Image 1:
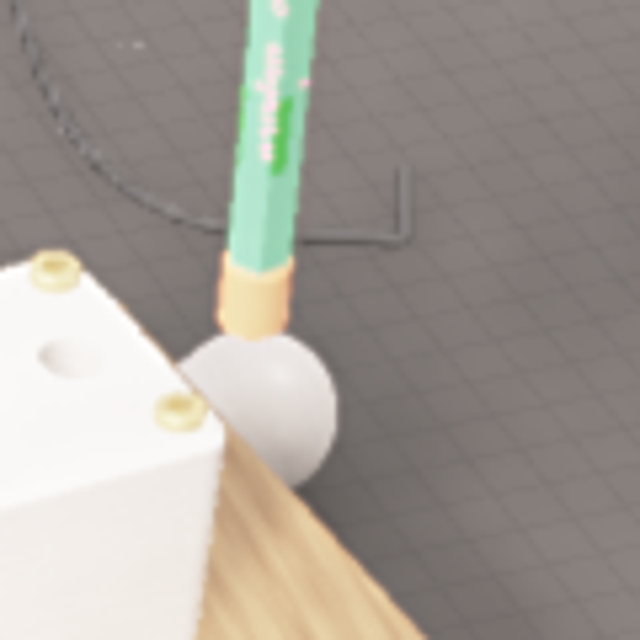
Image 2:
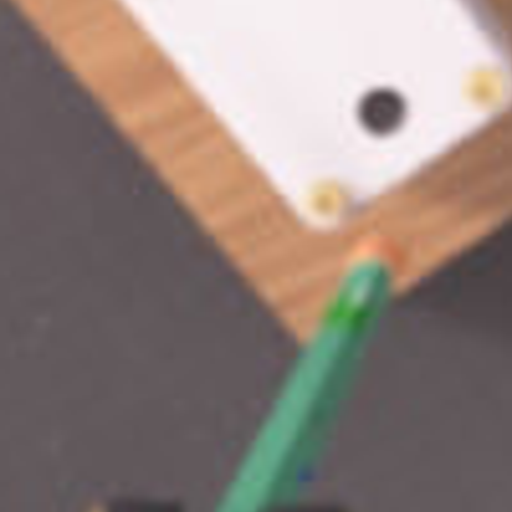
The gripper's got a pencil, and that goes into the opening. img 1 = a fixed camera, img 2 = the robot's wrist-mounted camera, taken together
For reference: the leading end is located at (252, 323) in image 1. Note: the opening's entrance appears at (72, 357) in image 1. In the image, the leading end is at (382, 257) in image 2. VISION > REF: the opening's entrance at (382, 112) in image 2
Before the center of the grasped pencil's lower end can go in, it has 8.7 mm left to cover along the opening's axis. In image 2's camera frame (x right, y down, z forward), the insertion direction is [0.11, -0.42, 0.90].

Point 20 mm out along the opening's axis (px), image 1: (87, 223)
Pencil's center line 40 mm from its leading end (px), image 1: (277, 66)
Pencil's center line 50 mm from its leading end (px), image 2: (319, 385)
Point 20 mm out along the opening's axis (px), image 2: (378, 148)
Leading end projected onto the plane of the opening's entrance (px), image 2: (383, 238)
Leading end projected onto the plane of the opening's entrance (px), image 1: (244, 381)
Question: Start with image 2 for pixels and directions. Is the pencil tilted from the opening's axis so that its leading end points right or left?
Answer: Right
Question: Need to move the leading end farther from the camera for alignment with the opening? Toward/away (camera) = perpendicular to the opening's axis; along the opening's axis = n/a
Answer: No
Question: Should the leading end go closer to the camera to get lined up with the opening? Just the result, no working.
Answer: Yes
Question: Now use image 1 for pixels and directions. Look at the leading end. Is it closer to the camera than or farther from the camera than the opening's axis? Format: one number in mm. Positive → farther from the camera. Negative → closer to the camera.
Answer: -0.9
